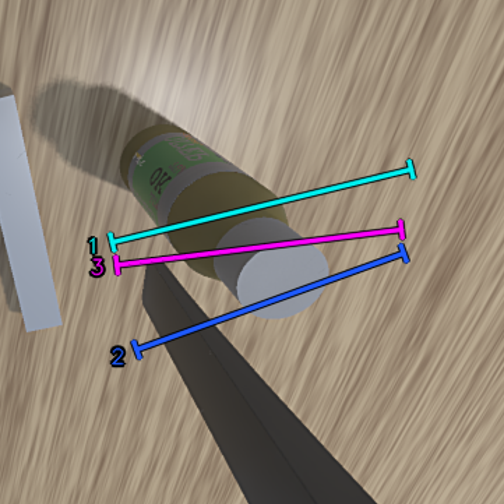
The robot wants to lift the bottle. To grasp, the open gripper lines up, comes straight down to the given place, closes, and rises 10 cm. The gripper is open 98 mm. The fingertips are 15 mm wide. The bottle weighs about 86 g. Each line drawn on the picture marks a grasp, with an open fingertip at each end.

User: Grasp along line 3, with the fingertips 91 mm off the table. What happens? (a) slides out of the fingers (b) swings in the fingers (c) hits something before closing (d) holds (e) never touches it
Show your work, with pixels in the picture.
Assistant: Open fingertips: (116, 265) and (401, 229)
Way in: clear.
The fingers overlap it by 23 mm from their tips.
Width at the pads: 30 mm
Once gripped, the pads press on it about 10° from head-on.
Weight: about 86 g
Center of mass: (200, 202), 1 mm horizontally from the middle of where it's gripped
The pads can hold that.
Answer: d
